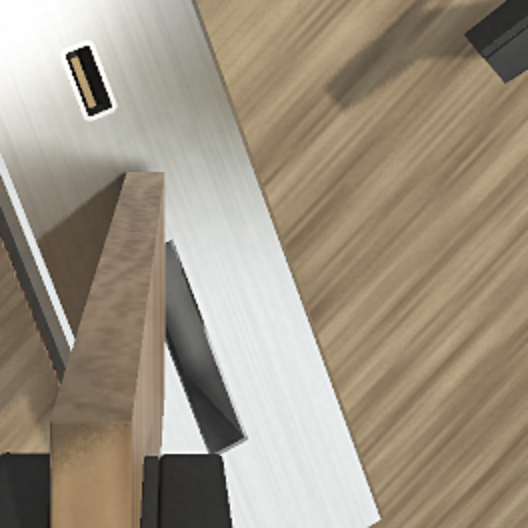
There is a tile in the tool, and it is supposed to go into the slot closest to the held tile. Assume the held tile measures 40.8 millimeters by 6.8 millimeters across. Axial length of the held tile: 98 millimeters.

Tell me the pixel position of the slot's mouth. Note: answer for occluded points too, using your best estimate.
[191, 350]
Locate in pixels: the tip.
[146, 282]
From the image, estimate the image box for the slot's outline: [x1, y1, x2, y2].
[136, 242, 245, 456]
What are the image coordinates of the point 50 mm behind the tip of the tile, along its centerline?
[128, 402]
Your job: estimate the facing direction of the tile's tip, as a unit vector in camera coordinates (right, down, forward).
[0.02, -0.09, 1.00]
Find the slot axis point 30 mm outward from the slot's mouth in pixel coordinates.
[249, 408]
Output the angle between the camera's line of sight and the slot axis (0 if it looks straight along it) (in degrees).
25°
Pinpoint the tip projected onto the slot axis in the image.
[195, 354]
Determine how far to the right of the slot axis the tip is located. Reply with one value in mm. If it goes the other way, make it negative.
-9.5
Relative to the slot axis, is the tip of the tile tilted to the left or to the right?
right
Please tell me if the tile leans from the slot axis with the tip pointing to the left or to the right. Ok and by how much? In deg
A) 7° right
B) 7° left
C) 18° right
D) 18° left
C
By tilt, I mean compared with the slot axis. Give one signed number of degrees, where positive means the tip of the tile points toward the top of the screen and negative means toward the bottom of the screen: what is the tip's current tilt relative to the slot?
4
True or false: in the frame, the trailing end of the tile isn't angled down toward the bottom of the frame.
False
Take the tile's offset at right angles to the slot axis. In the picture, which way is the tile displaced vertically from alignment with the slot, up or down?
Up
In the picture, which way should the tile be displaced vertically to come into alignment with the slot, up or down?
Down
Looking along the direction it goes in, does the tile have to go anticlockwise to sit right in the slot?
Yes
